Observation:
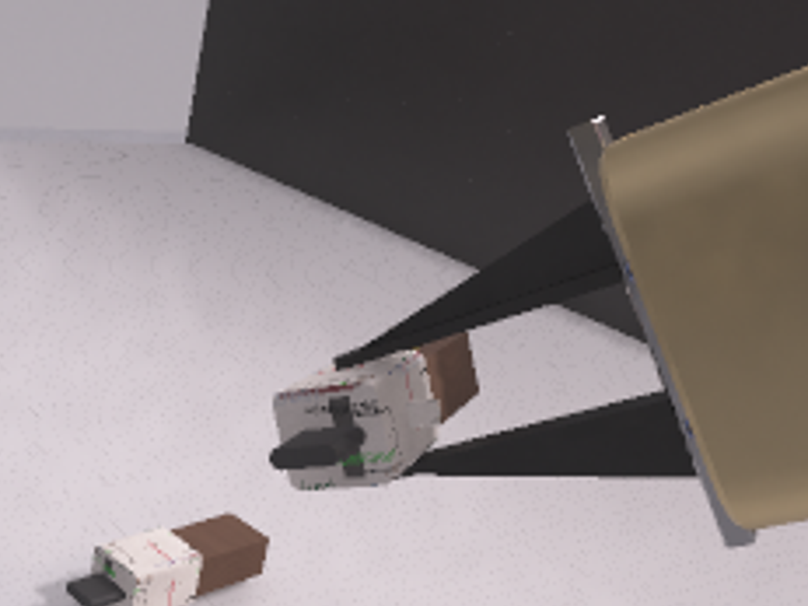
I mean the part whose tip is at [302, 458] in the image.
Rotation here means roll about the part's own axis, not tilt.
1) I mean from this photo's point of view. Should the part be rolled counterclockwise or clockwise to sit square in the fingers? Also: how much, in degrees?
9° counterclockwise
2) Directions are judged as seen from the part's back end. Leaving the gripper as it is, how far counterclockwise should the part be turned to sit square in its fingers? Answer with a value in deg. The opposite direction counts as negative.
-9
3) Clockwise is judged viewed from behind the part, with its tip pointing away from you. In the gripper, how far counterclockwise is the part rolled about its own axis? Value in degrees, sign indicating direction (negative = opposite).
9
